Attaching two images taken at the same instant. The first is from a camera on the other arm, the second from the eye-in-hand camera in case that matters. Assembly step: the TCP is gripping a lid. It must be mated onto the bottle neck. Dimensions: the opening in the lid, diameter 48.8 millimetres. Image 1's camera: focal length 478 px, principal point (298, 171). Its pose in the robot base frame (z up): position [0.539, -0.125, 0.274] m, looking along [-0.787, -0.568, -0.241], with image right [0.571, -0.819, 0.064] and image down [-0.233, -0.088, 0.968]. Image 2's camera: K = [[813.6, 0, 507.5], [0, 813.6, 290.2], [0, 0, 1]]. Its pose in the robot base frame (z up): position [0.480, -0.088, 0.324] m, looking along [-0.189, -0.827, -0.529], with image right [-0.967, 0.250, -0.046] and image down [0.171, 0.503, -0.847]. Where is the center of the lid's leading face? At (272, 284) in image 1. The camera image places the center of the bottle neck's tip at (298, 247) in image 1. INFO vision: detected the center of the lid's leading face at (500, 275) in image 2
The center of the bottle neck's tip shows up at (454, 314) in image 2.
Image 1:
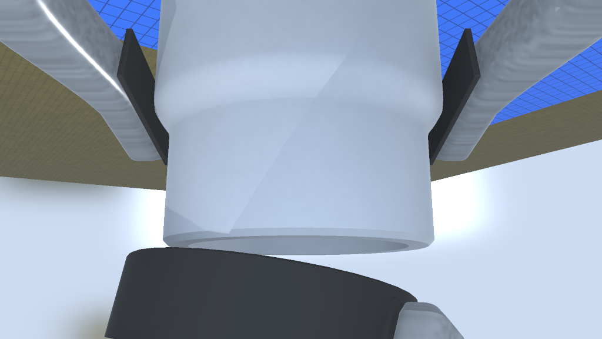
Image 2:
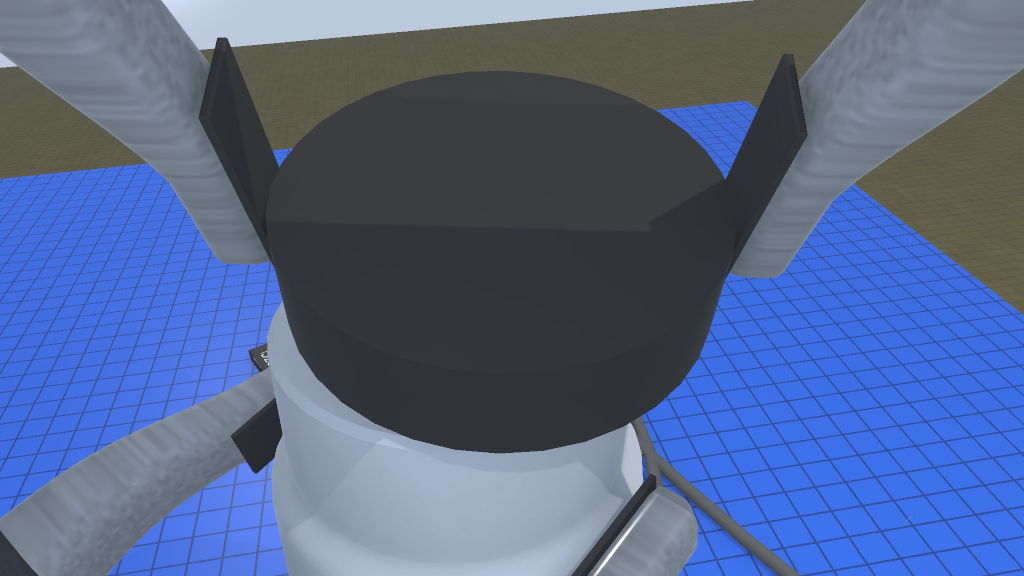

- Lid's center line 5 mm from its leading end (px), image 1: (268, 312)
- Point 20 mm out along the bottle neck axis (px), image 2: (450, 173)
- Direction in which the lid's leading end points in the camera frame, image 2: [-0.03, 0.70, 0.71]
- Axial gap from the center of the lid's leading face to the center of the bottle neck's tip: 6.3 mm
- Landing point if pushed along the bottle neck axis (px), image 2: (500, 317)
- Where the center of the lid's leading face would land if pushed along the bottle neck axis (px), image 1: (272, 249)
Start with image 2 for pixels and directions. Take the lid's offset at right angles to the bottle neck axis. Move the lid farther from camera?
Yes
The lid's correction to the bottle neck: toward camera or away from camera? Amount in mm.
Away from camera, 0.7 mm.
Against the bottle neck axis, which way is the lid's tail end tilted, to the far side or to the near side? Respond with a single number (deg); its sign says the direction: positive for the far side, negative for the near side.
-11.8
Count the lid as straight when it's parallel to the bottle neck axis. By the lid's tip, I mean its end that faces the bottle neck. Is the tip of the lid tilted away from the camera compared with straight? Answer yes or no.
yes
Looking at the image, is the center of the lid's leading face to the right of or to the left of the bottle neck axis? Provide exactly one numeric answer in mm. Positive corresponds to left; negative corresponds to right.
-5.8
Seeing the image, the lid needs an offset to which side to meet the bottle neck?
The left
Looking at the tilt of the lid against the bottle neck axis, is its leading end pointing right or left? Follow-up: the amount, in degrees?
Left, 0.4°
